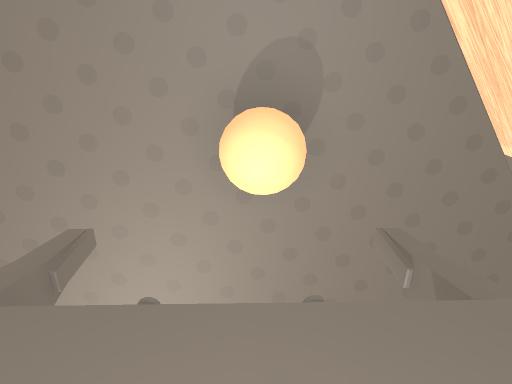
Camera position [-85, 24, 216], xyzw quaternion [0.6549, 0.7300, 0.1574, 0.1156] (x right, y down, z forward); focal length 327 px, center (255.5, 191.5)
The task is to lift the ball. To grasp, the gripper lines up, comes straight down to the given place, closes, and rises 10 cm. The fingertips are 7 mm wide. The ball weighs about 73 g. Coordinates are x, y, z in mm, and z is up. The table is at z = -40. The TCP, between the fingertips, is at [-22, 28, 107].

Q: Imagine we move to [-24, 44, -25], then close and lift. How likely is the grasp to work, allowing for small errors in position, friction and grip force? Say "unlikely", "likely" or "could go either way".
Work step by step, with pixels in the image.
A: Open fingertips: [190, 147] and [330, 148]
Their height above the table: 15 mm
Way in: clear.
The fingers overlap it by 47 mm from their tips.
Width at the pads: 61 mm
Once gripped, the pads press on it head-on.
Weight: about 73 g
Center of mass: [262, 151], 2 mm horizontally from the middle of where it's gripped
The pads can hold that.
Answer: likely
